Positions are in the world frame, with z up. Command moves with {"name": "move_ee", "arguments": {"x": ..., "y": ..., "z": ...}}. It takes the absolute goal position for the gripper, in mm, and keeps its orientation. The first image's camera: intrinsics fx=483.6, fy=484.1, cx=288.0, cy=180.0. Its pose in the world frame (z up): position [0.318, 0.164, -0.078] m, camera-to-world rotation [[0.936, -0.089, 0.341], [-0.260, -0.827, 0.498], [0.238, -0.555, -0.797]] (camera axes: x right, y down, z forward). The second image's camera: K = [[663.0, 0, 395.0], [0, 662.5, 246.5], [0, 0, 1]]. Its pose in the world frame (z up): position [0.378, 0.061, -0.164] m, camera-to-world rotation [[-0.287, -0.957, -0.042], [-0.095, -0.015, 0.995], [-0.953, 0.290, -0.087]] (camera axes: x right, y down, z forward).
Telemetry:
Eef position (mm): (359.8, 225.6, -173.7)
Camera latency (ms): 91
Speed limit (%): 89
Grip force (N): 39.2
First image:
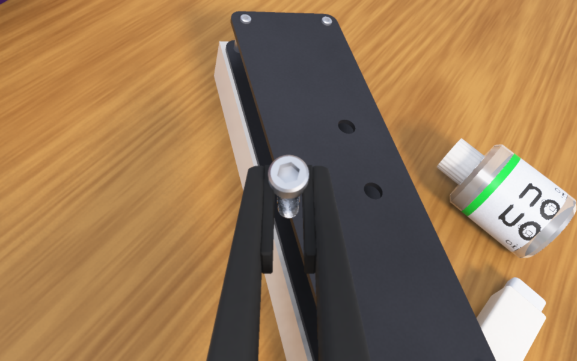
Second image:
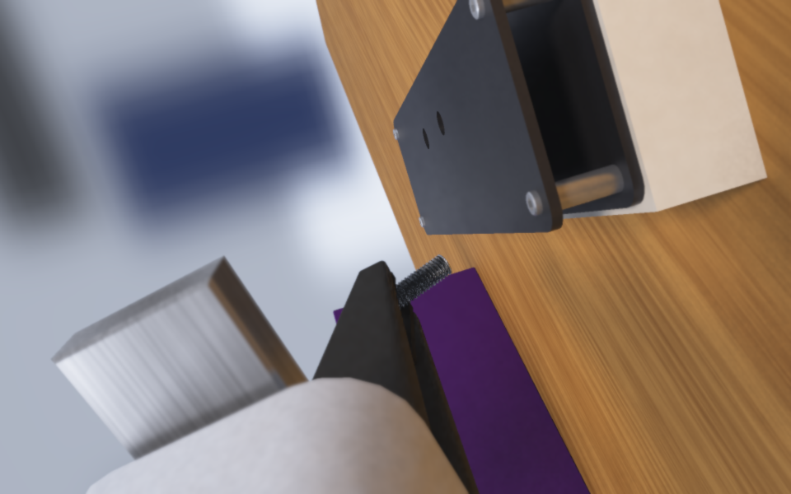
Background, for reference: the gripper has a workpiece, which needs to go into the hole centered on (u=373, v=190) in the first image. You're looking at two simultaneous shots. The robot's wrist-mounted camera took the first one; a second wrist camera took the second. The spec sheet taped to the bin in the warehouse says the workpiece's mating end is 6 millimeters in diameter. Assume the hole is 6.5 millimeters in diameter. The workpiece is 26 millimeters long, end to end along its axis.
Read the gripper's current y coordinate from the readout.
225.6

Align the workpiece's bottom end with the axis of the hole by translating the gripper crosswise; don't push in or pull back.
{"name": "move_ee", "arguments": {"x": 394.6, "y": 234.2, "z": -173.7}}

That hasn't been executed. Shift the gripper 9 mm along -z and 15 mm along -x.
{"name": "move_ee", "arguments": {"x": 344.8, "y": 225.6, "z": -182.7}}
